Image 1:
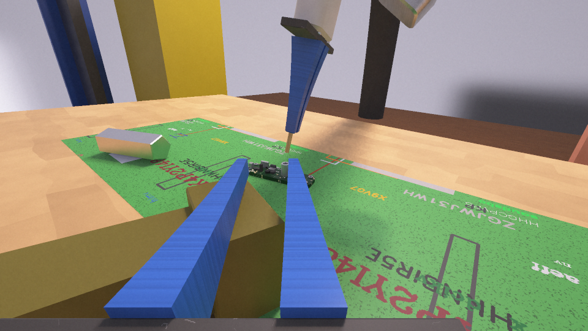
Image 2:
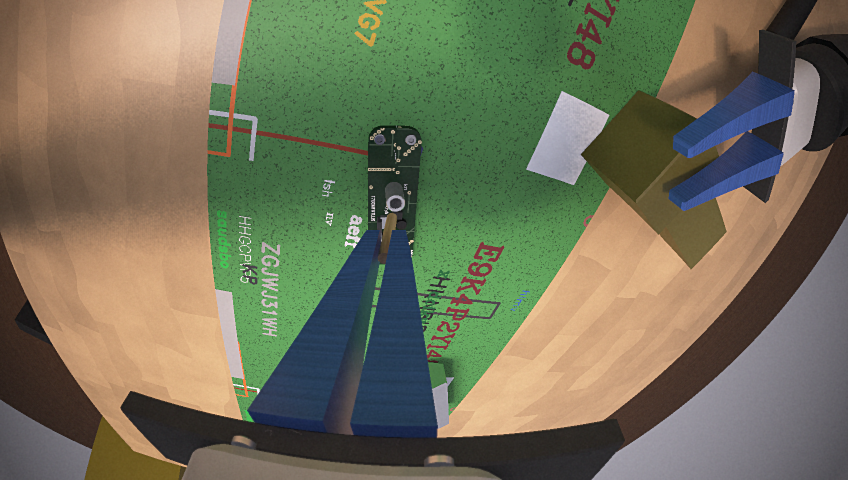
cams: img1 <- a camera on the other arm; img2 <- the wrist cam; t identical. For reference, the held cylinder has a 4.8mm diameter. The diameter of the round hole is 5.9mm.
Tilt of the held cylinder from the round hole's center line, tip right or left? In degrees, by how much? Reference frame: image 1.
left, 11 degrees
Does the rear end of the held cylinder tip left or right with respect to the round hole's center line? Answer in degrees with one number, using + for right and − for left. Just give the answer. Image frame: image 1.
11
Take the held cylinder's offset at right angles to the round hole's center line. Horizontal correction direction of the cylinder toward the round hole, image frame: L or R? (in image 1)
L
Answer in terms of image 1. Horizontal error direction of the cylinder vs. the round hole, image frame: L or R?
R
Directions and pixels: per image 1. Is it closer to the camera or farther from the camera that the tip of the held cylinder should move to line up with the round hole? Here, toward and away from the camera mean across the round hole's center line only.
closer
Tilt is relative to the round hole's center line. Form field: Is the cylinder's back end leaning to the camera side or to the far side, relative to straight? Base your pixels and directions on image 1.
The back end leans 4° to the far side.
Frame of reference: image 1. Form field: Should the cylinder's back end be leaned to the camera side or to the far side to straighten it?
The back end should be leaned 4° to the camera side.
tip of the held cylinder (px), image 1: [286, 152]
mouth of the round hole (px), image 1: [285, 163]
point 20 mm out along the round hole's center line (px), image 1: [285, 146]
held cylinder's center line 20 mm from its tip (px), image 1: [290, 134]
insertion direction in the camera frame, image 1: [-0.03, 0.92, 0.40]
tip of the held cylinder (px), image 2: [391, 217]
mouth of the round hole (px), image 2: [395, 204]
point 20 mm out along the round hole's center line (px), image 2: [399, 227]
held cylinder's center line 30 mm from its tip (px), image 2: [385, 251]
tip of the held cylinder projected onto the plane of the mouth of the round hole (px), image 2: [390, 204]
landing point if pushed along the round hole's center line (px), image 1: [286, 162]
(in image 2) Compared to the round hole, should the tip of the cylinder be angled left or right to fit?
Left.
